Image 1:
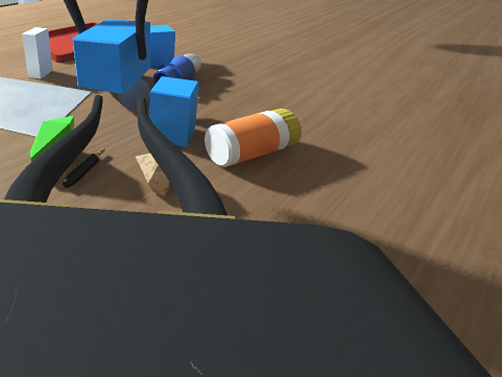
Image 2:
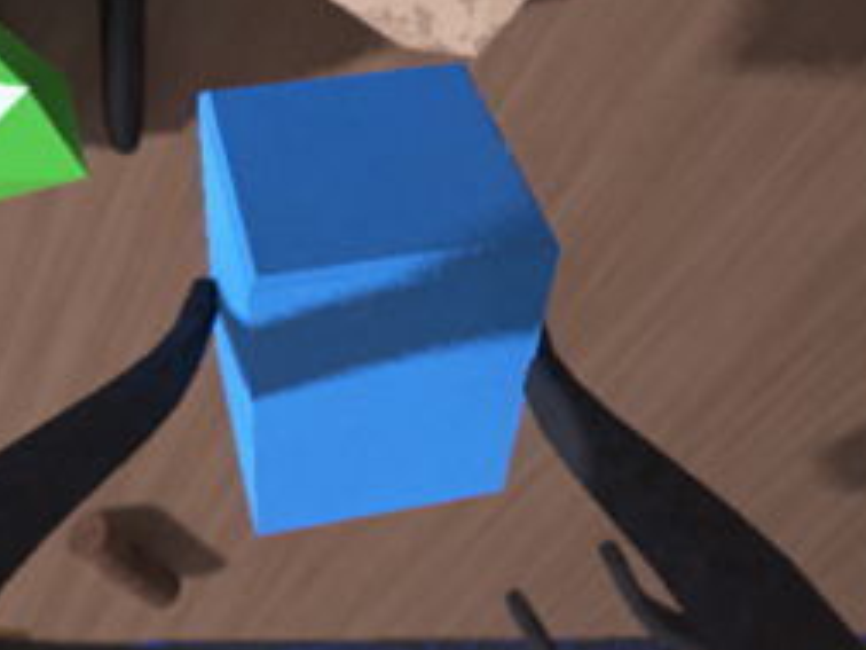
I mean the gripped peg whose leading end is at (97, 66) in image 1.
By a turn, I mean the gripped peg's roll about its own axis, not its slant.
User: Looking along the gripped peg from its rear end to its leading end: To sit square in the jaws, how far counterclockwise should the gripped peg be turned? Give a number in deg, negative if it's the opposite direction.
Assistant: -16.6
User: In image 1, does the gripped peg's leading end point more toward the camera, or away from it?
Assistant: Toward
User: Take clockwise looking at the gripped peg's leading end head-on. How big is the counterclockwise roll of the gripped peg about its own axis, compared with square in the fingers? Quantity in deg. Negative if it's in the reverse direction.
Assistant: -16.6
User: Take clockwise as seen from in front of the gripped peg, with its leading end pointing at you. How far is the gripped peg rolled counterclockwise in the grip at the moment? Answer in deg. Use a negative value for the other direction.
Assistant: -16.6
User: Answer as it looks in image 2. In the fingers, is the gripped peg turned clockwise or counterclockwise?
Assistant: Counterclockwise
